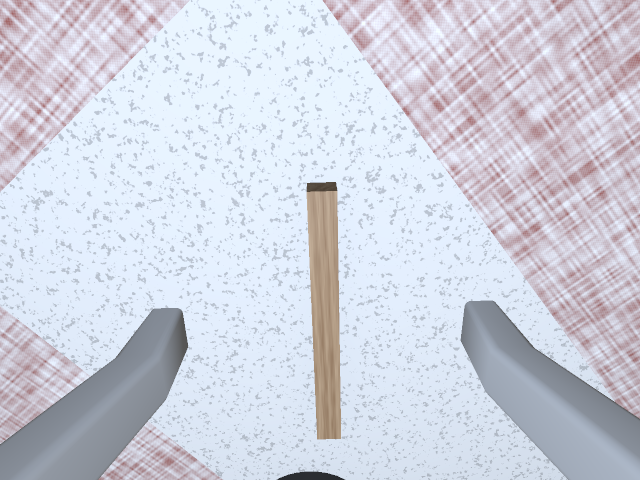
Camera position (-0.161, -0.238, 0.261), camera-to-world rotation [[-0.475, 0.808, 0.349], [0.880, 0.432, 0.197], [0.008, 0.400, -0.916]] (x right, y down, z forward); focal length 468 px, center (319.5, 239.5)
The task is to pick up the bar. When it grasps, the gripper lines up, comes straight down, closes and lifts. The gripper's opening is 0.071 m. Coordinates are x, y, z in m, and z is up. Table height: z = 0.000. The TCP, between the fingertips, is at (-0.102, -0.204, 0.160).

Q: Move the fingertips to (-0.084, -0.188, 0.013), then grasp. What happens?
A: It's held firmly, and lifts cleanly.

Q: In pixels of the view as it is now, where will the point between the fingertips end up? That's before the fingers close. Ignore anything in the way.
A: (329, 212)

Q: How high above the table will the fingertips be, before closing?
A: 0.013 m
